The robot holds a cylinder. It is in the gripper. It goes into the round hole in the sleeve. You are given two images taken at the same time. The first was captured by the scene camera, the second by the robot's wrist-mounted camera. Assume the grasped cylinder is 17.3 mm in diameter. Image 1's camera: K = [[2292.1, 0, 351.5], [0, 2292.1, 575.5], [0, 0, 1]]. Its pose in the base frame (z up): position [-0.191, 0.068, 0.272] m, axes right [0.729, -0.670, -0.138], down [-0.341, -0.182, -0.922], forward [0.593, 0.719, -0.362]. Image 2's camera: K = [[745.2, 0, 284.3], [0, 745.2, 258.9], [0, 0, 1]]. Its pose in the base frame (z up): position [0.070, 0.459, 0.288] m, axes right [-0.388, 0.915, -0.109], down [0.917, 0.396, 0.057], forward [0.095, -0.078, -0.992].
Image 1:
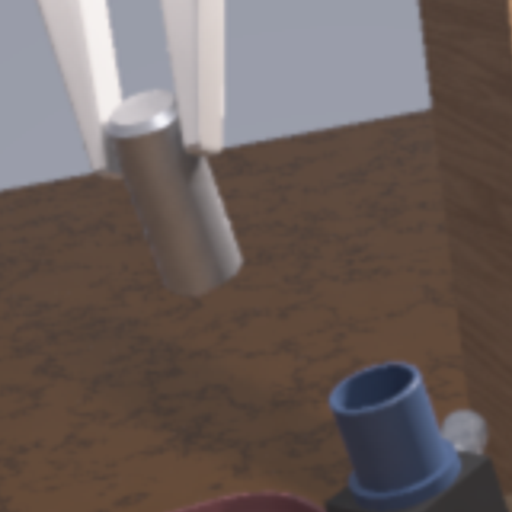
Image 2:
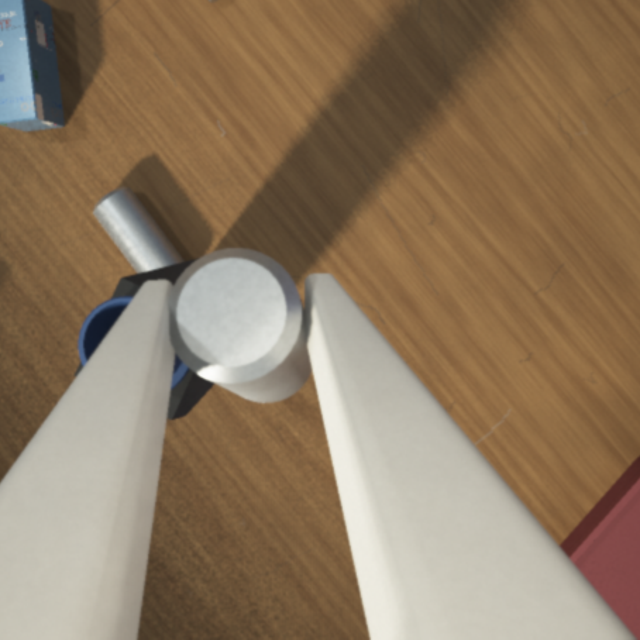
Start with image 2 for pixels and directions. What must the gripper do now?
Swing the cylinder's tail end 4.2 degrees right and 5.0 degrees down in the image, pivoting on its tip. Move the cylinder 32.0 mm left and 3.6 mm up in the image. Then push it straight in.
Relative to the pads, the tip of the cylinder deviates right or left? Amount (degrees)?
7.8 degrees right
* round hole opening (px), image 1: (373, 386)
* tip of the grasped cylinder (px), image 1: (205, 278)
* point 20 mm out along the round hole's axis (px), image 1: (344, 304)
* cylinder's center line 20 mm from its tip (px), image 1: (175, 197)
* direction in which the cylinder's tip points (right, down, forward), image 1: [0.27, 0.76, 0.59]
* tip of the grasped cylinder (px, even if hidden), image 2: (267, 354)
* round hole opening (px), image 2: (124, 342)
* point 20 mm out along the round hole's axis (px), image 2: (100, 336)
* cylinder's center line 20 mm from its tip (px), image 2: (253, 337)
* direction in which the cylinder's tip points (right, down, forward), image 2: [0.09, 0.25, 0.96]
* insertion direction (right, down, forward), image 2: [0.01, 0.17, 0.99]
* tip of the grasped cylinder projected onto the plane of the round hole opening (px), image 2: (272, 359)
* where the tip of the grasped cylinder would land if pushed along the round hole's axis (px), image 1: (249, 392)
